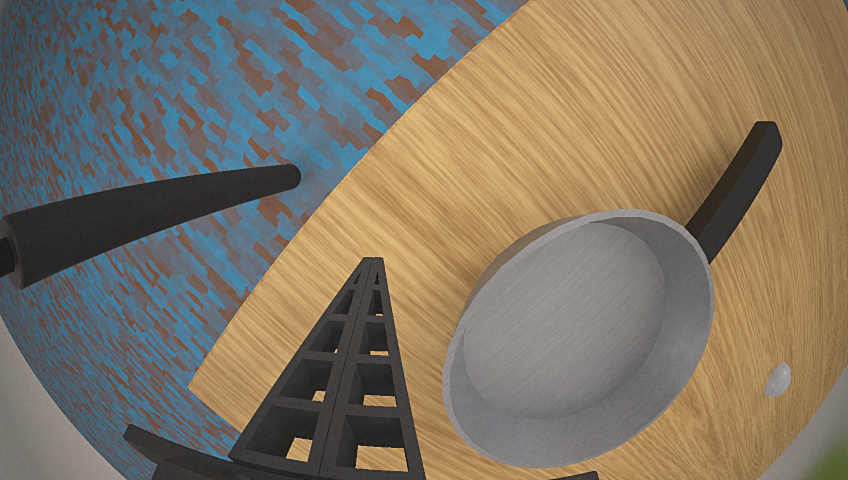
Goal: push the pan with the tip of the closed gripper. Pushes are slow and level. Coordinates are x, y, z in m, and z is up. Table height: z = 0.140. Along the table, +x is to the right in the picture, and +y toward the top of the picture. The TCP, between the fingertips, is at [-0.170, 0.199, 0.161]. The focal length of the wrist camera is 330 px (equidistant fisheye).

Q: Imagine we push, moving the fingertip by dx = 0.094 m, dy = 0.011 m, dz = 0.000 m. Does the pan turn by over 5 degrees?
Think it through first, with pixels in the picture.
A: The push goes from [374, 265] to [576, 242].
In the picture, it goes mostly right.
The center of mass is at [591, 334]. Projected to the push's height, it's at [598, 342].
The push's line passes above the center of mass.
Pushing right, above the center of mass, turns it clockwise.
Answer: Yes.

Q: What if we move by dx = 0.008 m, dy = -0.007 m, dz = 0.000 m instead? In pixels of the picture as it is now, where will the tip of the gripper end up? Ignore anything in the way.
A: [393, 281]

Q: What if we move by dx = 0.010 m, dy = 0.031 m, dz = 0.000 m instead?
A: [393, 196]
